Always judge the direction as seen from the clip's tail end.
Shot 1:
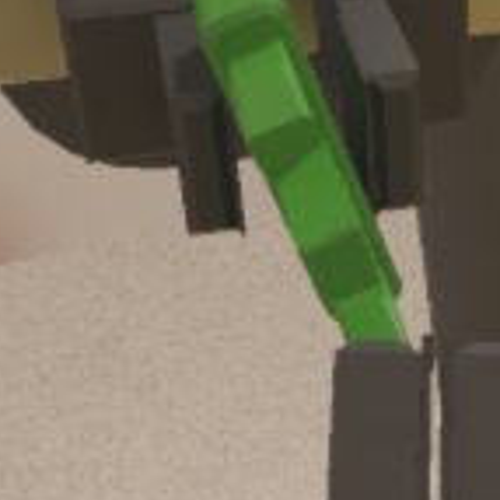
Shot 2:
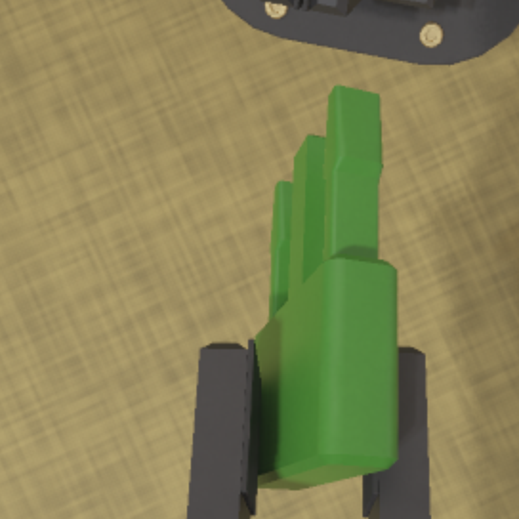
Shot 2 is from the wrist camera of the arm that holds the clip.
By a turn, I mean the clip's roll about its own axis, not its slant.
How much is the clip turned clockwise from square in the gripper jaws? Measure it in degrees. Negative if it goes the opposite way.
17
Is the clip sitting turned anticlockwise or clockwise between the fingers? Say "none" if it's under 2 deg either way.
clockwise
